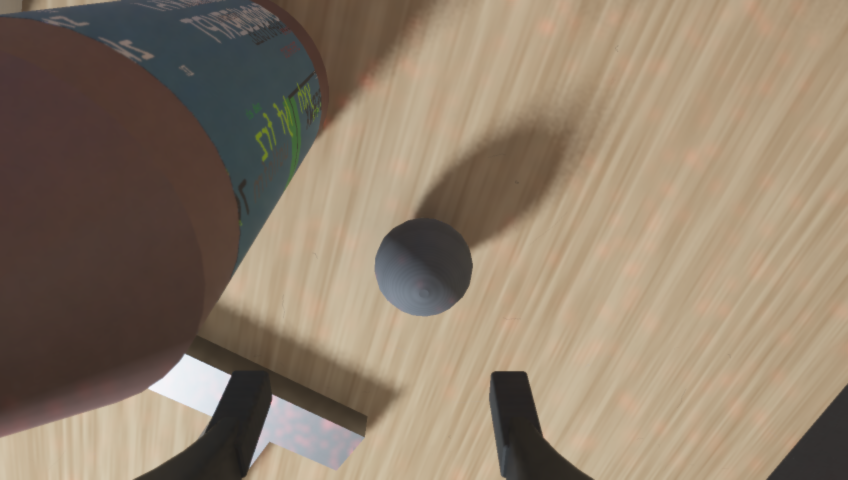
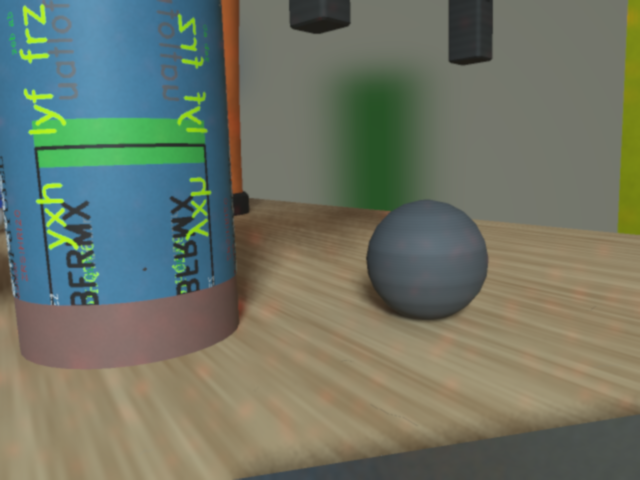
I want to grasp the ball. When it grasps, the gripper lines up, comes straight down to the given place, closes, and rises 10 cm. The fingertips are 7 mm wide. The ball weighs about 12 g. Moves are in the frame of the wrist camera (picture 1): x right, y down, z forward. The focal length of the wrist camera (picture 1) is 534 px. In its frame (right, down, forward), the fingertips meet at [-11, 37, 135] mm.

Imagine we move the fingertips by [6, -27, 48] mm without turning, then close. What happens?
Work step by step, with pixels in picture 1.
Open fingertips: [328, 269] and [489, 269]
Their height above the table: 18 mm
Way in: clear.
The fingers overlap it by 15 mm from their tips.
Width at the pads: 33 mm
Once gripped, the pads press on it about 10° from head-on.
Weight: about 12 g
Center of mass: [423, 266], 1 mm horizontally from the middle of where it's gripped
The pads can hold that.
Answer: It's held firmly, and lifts cleanly.
